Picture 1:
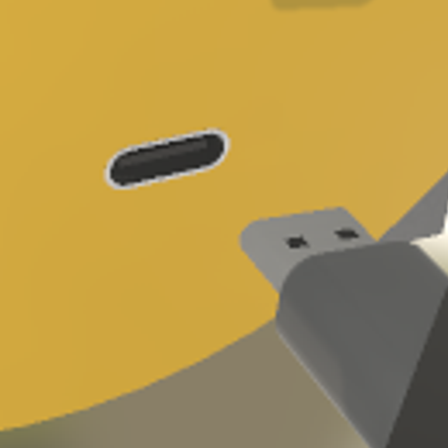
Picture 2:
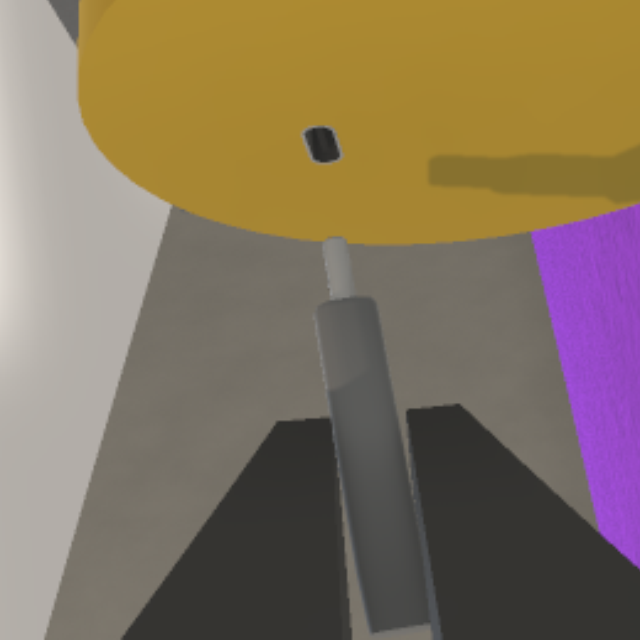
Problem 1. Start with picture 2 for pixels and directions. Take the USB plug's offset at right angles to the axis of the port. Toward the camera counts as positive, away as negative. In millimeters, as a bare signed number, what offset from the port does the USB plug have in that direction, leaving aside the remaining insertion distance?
-5

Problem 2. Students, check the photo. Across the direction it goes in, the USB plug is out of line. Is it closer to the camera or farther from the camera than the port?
Farther

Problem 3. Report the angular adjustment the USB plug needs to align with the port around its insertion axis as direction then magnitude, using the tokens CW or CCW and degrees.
CCW 5

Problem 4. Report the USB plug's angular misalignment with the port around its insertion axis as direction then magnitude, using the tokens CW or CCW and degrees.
CW 5

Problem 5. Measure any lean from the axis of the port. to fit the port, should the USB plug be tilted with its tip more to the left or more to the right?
right

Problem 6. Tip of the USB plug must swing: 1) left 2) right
2
